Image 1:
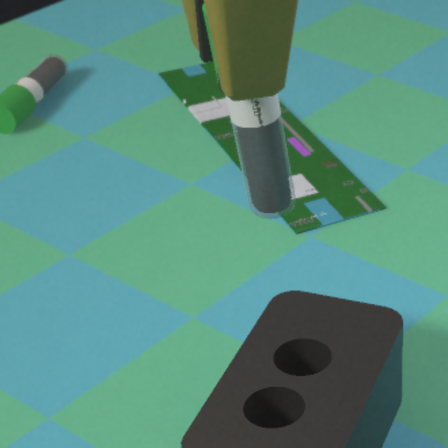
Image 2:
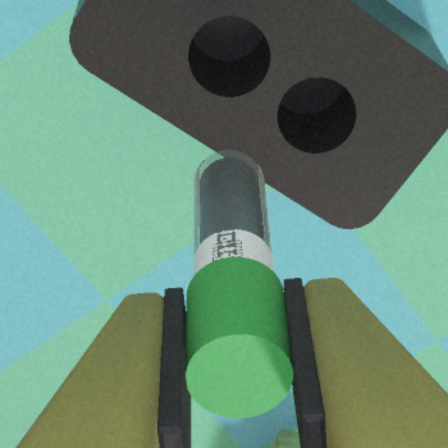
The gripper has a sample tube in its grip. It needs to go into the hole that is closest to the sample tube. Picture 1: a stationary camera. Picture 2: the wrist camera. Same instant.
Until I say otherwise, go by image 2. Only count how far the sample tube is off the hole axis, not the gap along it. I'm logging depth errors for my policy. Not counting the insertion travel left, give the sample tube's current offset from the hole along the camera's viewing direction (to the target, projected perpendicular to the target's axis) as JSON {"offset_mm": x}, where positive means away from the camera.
{"offset_mm": 3}
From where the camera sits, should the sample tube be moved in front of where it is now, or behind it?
in front
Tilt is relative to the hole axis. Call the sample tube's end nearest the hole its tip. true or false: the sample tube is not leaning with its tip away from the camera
true
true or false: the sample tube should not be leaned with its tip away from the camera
false
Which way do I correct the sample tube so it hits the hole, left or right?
right
